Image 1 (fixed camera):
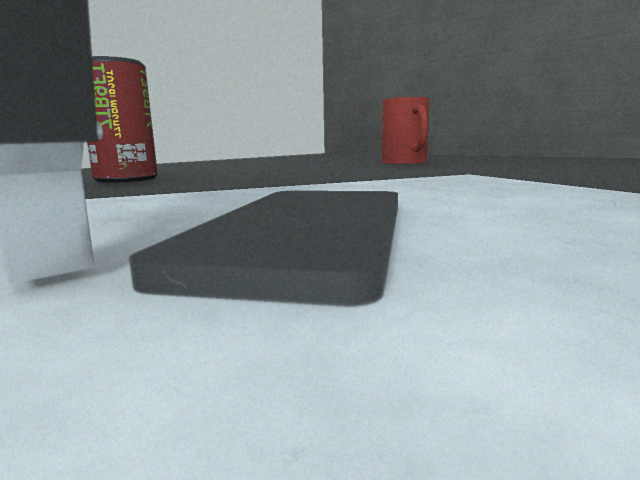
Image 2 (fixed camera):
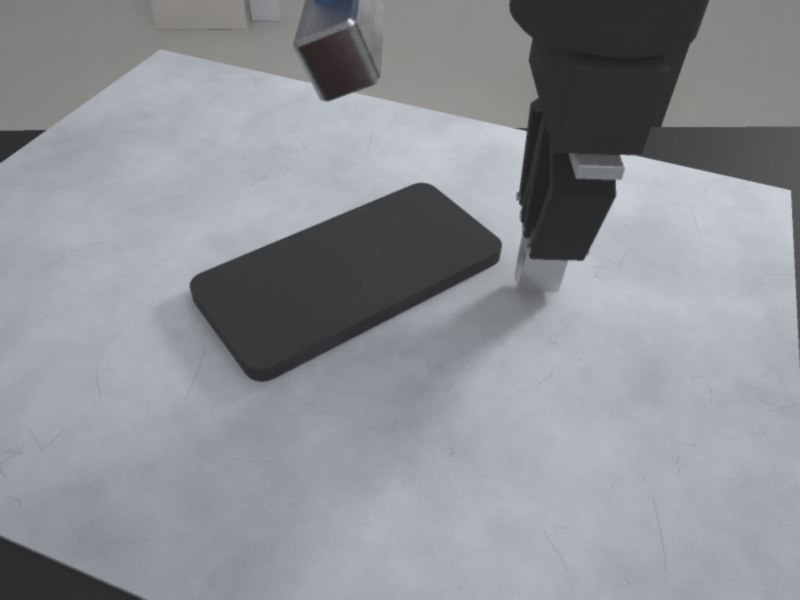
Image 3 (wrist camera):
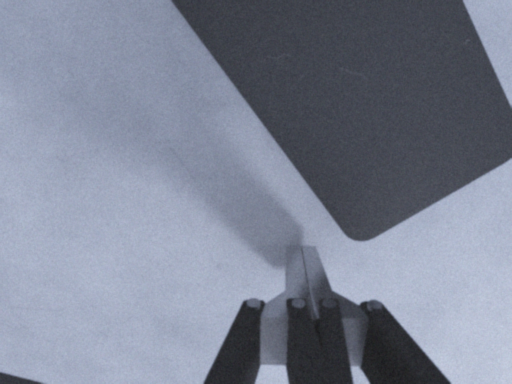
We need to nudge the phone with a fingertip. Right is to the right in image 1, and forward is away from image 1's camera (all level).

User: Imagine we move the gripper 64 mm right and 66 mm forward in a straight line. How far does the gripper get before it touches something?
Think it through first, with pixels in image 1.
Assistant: Path of the gripper's tip: (50, 270) to (278, 222)
Height above the table: 4 mm to 4 mm
After 27 mm, a finger hits the phone at (173, 236).
Answer: About 27 mm
